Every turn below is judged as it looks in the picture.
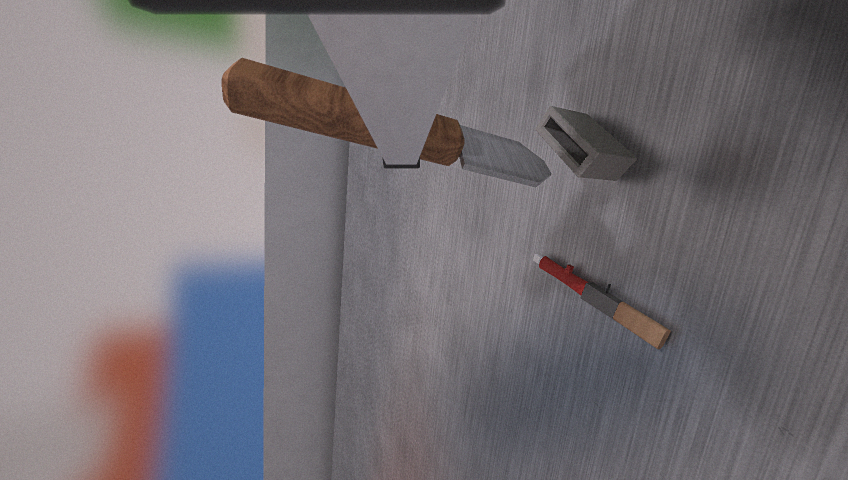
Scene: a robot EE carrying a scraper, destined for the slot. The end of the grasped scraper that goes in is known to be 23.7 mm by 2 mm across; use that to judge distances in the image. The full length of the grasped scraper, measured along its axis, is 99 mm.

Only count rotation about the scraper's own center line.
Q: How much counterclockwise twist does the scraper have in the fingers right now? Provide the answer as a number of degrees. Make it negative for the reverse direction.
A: 9
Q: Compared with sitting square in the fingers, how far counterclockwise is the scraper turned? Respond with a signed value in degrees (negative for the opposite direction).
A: 9
